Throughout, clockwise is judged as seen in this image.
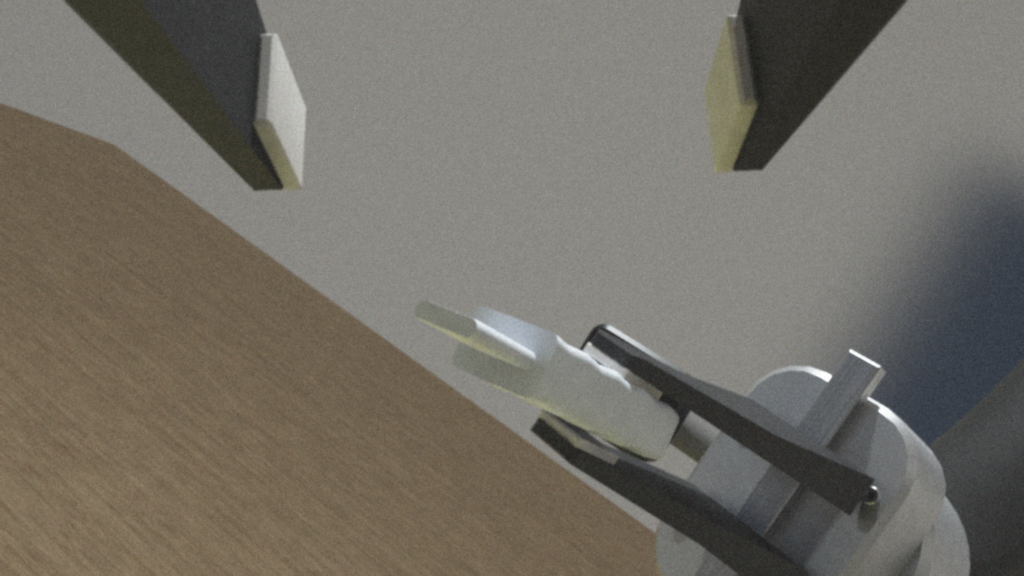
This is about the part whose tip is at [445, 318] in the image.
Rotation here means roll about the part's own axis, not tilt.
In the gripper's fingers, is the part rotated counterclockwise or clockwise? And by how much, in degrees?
counterclockwise, 12 degrees
